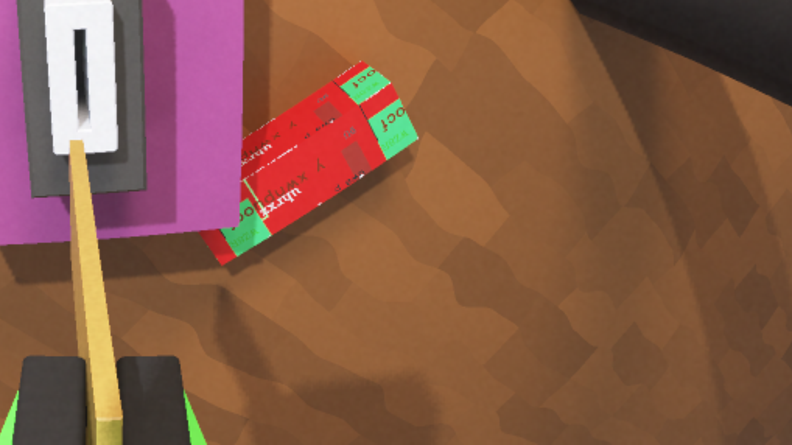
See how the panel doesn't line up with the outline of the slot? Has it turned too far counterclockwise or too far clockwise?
clockwise
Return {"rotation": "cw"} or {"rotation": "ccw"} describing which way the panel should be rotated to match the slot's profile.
{"rotation": "ccw"}
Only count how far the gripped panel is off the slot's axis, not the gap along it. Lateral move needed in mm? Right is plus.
4 mm
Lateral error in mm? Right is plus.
-4 mm
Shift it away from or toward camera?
Toward
